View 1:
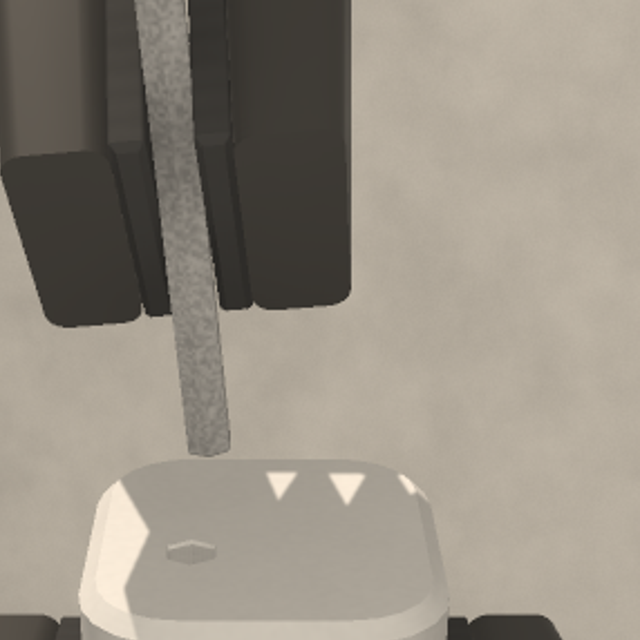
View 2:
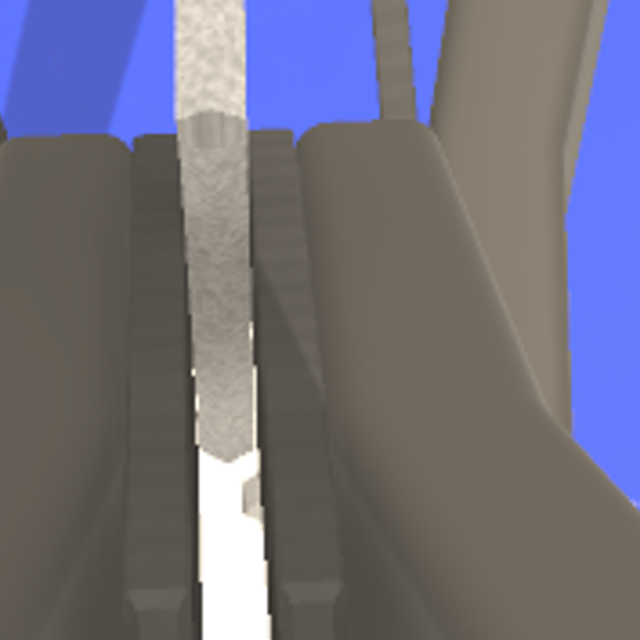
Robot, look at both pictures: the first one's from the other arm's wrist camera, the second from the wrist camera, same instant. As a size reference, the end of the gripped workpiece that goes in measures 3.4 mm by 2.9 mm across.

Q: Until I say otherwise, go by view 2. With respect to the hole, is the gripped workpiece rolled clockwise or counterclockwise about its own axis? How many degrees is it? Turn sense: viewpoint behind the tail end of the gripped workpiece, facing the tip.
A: 2° clockwise
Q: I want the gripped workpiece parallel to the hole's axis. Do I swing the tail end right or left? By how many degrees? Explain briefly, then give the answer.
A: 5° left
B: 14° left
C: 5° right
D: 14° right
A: Tip at (227,437)
30 mm back along its center line: (214,152)
If it were straight, that would be at (154,154)
The difference has a component of 58.3 px right
At about 22.89 px/mm, that's 58.3 / 22.89 = 2.5 mm
Its tail end leans asin(2.5 / 30) = 5° that way, so its tip points left
Final answer: A
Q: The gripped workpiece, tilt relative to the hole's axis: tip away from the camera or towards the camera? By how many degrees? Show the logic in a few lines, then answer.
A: Tip at (227,437)
30 mm back along its center line: (214,152)
If it were straight, that would be at (154,154)
The difference has a component of 11.4 px towards the camera
At about 19.57 px/mm, that's 11.4 / 19.57 = 0.6 mm
Its tail end leans asin(0.6 / 30) = 1° that way, so its tip points away from the camera
Final answer: 1° away
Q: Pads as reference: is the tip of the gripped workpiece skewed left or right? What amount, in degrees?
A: 0°
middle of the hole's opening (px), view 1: (190,552)
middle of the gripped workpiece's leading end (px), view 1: (210,449)
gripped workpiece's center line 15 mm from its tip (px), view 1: (186,238)
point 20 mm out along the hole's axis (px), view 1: (184,283)
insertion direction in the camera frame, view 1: [0.00, 0.86, 0.50]
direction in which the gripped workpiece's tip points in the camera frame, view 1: [0.09, 0.86, 0.50]
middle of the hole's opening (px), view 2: (269,494)
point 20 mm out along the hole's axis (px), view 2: (232,335)
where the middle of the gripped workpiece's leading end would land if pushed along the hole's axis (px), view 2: (242,496)
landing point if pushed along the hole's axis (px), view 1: (211,552)
